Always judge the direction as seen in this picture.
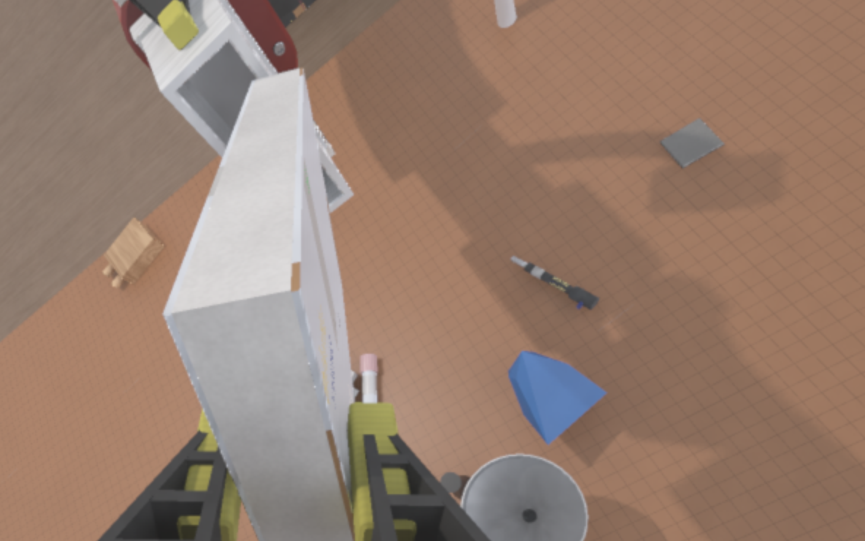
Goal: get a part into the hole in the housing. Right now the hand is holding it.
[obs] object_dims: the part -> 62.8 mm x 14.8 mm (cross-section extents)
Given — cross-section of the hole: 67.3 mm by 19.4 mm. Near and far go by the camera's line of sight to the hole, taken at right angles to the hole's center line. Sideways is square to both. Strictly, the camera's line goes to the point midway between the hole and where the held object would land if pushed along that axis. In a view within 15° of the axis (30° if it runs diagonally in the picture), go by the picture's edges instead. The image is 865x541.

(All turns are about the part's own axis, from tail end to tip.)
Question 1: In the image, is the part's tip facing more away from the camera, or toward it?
Away

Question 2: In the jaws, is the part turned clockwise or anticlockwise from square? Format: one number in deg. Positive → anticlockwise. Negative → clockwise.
13
